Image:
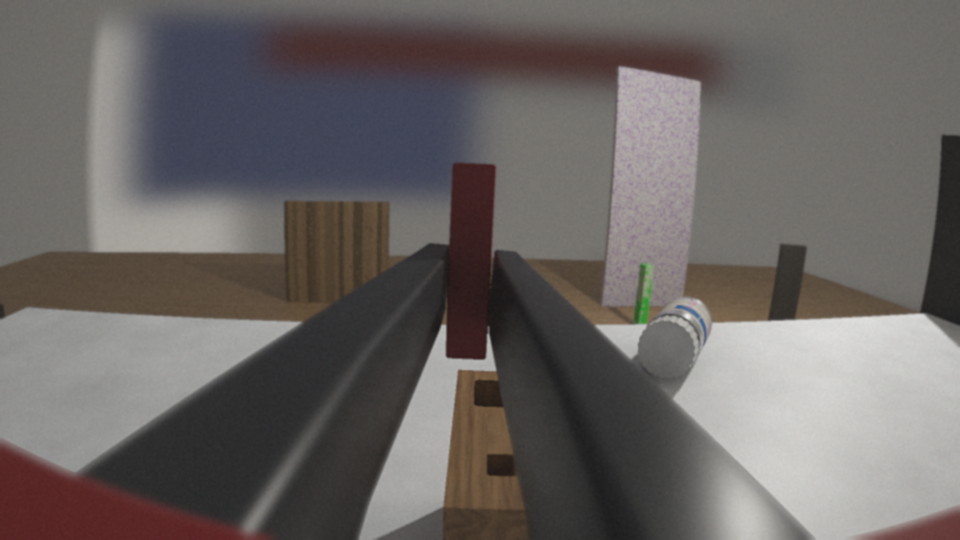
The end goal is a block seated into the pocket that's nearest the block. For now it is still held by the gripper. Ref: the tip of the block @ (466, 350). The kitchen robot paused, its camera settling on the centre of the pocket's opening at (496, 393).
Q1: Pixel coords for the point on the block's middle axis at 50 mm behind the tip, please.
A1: (474, 169)
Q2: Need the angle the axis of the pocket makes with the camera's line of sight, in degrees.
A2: 64 deg
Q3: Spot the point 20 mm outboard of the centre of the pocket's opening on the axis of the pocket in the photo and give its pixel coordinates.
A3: (500, 327)
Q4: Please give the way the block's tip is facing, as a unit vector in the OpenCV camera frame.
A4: [-0.05, 0.98, 0.18]
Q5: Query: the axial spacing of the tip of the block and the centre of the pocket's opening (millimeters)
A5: 12.3 mm
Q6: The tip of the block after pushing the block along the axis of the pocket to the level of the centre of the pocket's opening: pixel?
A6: (464, 389)
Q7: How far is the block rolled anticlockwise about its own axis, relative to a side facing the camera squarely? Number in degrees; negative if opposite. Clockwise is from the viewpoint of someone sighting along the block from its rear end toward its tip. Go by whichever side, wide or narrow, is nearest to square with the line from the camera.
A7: -1
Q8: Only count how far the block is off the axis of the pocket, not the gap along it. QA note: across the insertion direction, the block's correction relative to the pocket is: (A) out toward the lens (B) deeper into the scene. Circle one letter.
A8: A
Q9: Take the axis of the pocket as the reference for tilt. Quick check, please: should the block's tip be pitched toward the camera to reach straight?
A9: No
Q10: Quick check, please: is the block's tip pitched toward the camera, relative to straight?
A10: Yes
